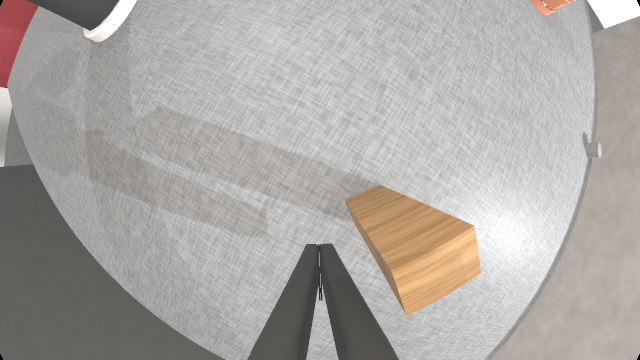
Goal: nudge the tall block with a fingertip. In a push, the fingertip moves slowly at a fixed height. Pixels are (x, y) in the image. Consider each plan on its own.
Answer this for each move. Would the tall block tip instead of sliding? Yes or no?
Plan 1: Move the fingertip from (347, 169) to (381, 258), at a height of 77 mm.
Yes
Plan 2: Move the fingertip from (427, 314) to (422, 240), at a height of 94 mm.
Yes
